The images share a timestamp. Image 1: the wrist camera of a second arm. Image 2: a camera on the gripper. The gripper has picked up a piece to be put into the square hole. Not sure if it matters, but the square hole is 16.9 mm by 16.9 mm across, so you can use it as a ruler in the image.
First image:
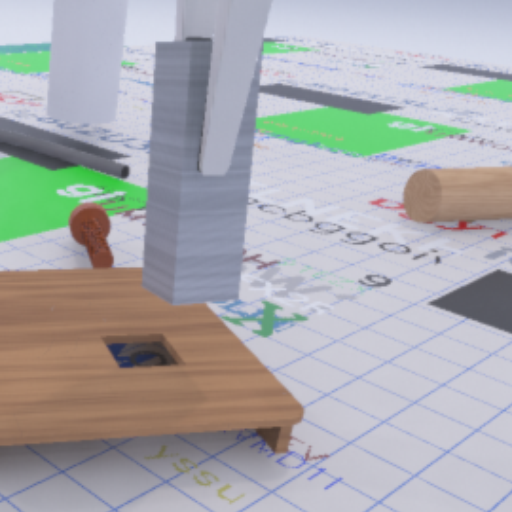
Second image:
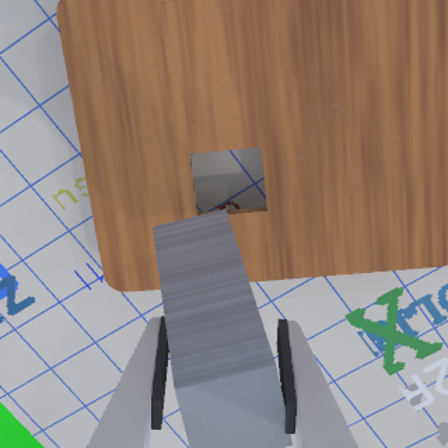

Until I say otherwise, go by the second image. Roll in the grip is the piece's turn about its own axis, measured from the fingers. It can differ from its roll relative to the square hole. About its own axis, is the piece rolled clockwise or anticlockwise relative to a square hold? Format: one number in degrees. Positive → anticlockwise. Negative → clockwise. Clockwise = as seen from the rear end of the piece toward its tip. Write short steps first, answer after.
Across its tip, its midline runs from [160, 258] to [232, 241]
Square in the fingers, that would run from [159, 251] to [233, 248]
So it's rolled about 12° anticlockwise
Final answer: 12
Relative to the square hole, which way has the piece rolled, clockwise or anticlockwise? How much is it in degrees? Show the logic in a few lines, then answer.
Across its tip, its midline runs from [160, 258] to [232, 241]
Matched to the square hole, that would run from [160, 255] to [233, 244]
So it's rolled about 5° anticlockwise
Final answer: anticlockwise, 5 deg
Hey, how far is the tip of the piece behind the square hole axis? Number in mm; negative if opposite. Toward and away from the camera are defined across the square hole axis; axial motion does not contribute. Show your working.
The second image: tip at [196, 250], square hole at [228, 182]
The first image: tip at [188, 293], square hole at [142, 350]
Let g be the gap along the axis, d the offset away from the second image's camera, and s the offset to the right in the second image
s ≈ -6.9 mm
In the second image it looks 14.7 mm out along the axis: 0.45 g + 0.89 d + 0.03 s = 14.7
In the first image it looks 14.5 mm out along the axis: 0.89 g + 0.12 d + 0.44 s = 14.5
Solving: g = 18.7 mm, d = 7.3 mm
Final answer: 7.3
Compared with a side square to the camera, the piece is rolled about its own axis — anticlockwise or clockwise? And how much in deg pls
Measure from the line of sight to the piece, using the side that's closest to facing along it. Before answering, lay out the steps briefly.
Across its tip, its midline runs from [160, 258] to [232, 241]
Square to the camera, that would run from [160, 258] to [232, 241]
So it's rolled about 0°
Final answer: 0 deg
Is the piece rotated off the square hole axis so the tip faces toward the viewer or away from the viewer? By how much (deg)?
away, 2 deg
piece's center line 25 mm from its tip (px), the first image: [197, 184]
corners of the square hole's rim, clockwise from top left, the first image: [100, 336], [162, 333], [186, 364], [119, 368]
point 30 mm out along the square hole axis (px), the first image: [157, 236]
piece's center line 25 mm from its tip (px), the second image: [211, 313]
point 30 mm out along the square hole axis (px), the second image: [229, 248]
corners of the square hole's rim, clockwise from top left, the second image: [189, 153], [261, 147], [267, 211], [197, 217]
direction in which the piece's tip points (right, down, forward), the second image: [-0.11, -0.34, 0.93]
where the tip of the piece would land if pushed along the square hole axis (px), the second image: [199, 209]
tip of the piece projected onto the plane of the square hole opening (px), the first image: [177, 363]
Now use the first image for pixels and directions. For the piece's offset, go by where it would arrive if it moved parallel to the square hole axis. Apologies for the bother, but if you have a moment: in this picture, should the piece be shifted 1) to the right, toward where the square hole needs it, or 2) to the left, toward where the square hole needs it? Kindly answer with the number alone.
2
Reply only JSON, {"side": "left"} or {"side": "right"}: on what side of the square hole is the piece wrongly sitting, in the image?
{"side": "right"}
